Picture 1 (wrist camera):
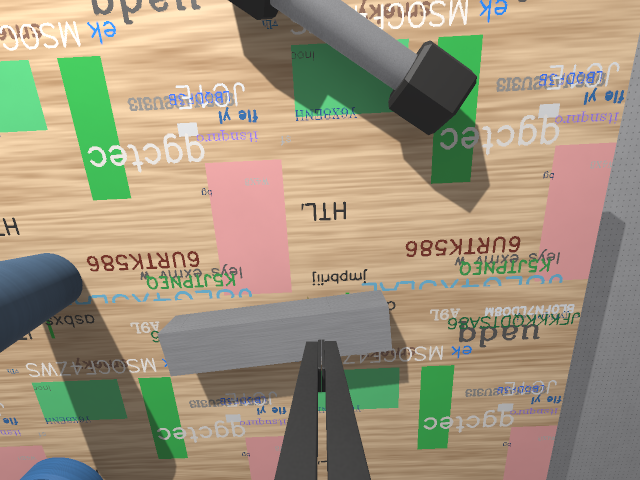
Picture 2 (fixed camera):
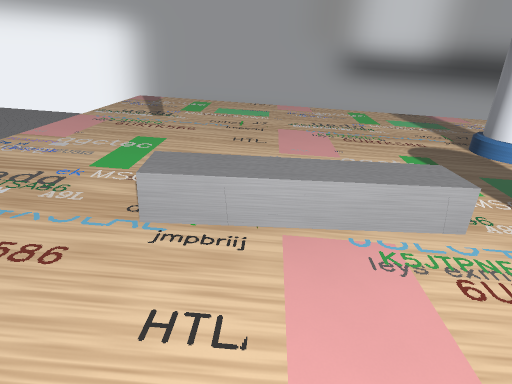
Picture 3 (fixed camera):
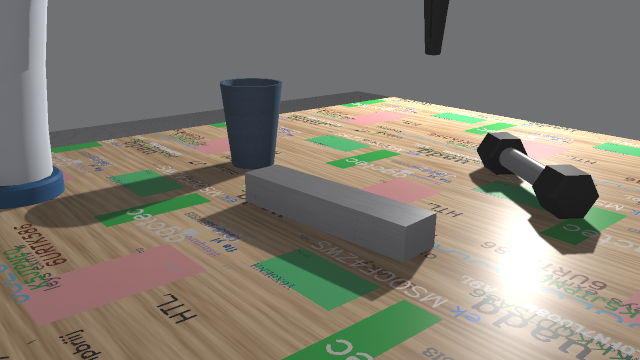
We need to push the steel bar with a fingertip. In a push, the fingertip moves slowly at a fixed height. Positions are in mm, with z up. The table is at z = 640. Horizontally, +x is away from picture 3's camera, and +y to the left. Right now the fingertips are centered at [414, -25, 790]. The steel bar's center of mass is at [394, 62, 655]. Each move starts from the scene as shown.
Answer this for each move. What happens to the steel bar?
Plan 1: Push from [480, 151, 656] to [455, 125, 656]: It slides along with almost no turn.
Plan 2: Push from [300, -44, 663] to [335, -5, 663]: It slides along with almost no turn.
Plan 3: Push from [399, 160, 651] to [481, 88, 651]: It slides, and turns clockwise by about 30° (seen from above).
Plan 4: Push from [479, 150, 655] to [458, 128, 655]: It slides along with almost no turn.
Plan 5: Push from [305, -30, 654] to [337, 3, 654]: It slides along with almost no turn.
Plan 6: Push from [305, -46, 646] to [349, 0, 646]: It slides along with almost no turn.
